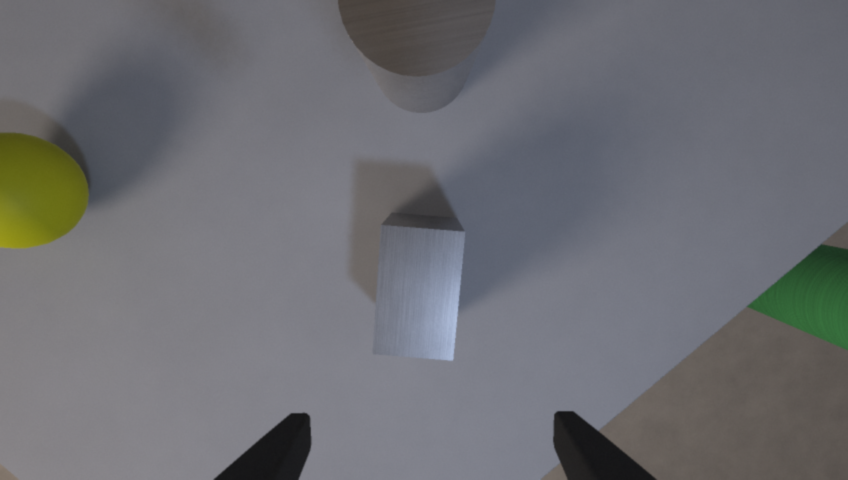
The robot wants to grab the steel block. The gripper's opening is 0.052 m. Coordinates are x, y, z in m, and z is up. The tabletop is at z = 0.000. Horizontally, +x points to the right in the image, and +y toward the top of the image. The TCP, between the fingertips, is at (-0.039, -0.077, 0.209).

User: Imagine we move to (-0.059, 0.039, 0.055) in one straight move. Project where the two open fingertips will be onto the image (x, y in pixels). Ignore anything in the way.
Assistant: (338, 47) and (441, 46)

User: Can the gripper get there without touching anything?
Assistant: No.

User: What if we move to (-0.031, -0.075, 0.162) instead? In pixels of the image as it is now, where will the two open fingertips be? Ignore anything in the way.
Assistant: (371, 341) and (537, 339)

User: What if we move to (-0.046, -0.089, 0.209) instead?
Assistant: (278, 479) and (516, 478)
